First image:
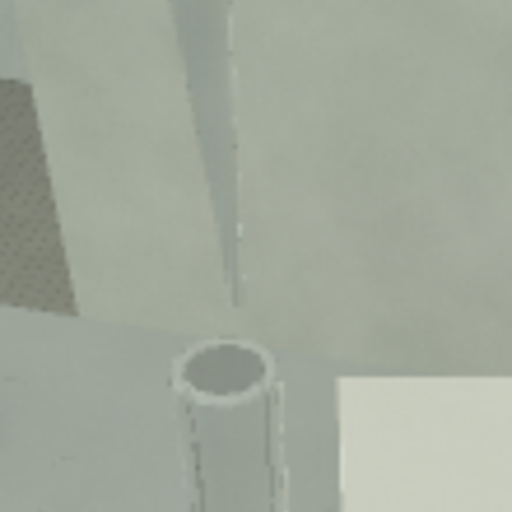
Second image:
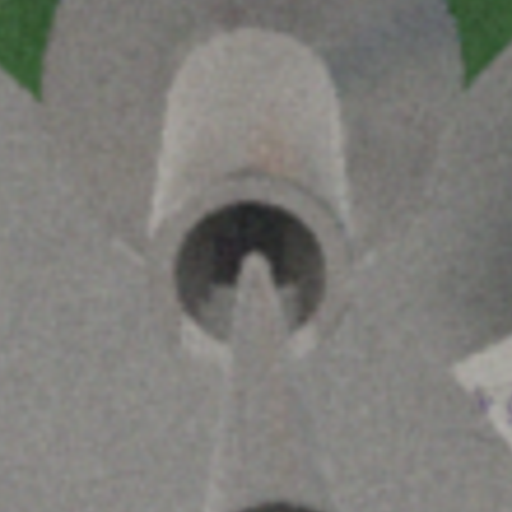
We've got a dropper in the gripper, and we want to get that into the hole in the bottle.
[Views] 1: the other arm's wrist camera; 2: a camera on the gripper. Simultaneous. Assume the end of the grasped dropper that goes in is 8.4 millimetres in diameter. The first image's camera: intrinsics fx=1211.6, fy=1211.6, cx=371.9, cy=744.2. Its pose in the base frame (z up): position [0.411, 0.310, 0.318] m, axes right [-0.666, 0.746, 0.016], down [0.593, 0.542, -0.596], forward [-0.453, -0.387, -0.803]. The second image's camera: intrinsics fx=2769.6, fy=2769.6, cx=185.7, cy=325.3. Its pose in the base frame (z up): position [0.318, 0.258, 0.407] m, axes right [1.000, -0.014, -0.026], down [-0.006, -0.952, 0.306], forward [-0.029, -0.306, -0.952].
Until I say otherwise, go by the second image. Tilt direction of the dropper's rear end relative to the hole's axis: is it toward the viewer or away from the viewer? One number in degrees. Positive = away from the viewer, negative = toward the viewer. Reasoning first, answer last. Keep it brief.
Tip at (254, 266)
30 mm back along its center line: (266, 427)
If it were straight, that would be at (253, 413)
The difference has a component of 13.7 px away from the viewer
At about 16.19 px/mm, that's 13.7 / 16.19 = 0.8 mm
Its rear end leans asin(0.8 / 30) = 2° that way, so its tip points toward the viewer
Final answer: +2
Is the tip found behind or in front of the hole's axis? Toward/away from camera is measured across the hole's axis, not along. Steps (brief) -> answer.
The second image: tip at (254, 266), hole at (250, 274)
The first image: tip at (237, 303), hole at (224, 369)
Let g be the gap along the axis, d the offset away from the second image's camera, and s the offset to the right in the second image
s ≈ 0.3 mm
In the second image it looks -0.6 mm out along the axis: 0.29 g + 0.96 d = -0.6
In the first image it looks 8.1 mm out along the axis: 0.81 g + 0.45 d - 0.38 s = 8.1
Solving: g = 12.6 mm, d = -4.4 mm
Final answer: in front
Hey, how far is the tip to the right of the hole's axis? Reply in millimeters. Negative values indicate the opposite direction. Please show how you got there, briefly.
Tip at (254, 266), hole at (250, 274)
Gap along the axis ≈ 12.6 mm
Pushed straight in, it lands at (255, 216)
Its miss has a component of 4.2 px to the right
Scale that way ≈ 13.71 px/mm
Offset = 4.2 / 13.71 = 0.3 mm
Final answer: +0.3
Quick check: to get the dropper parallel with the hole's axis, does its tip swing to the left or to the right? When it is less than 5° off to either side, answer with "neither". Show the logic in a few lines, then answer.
Tip at (254, 266)
30 mm back along its center line: (266, 427)
If it were straight, that would be at (253, 413)
The difference has a component of 13.5 px to the right
At about 17.2 px/mm, that's 13.5 / 17.2 = 0.8 mm
Its rear end leans asin(0.8 / 30) = 2° that way, so its tip points to the left
Final answer: neither
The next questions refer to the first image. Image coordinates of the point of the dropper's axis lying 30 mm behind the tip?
(207, 62)
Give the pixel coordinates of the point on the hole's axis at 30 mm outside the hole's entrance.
(204, 159)
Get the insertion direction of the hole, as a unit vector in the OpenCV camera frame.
[-0.02, 0.60, 0.80]
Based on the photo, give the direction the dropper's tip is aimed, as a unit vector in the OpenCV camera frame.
[0.02, 0.60, 0.80]
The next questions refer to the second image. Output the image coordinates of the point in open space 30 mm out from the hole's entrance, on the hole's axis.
(248, 412)
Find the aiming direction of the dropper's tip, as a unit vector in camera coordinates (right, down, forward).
[0.00, -0.33, 0.94]
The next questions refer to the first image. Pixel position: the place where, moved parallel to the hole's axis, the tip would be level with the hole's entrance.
(244, 383)
